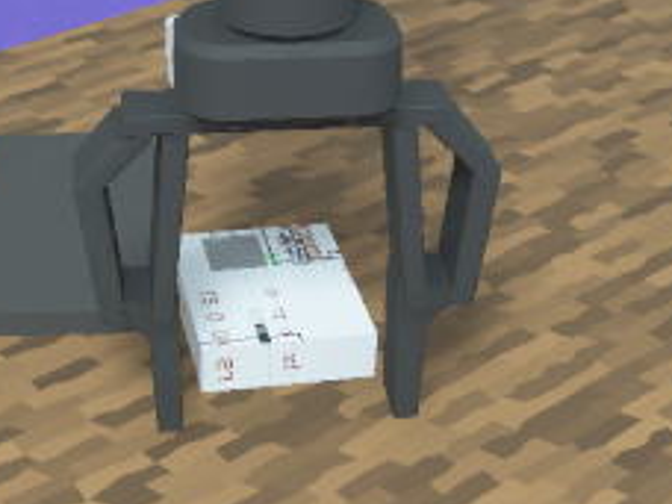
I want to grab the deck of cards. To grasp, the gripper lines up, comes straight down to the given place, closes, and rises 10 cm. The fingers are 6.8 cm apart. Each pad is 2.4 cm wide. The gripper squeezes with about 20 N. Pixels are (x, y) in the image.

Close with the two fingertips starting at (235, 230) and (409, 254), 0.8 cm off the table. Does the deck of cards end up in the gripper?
No.
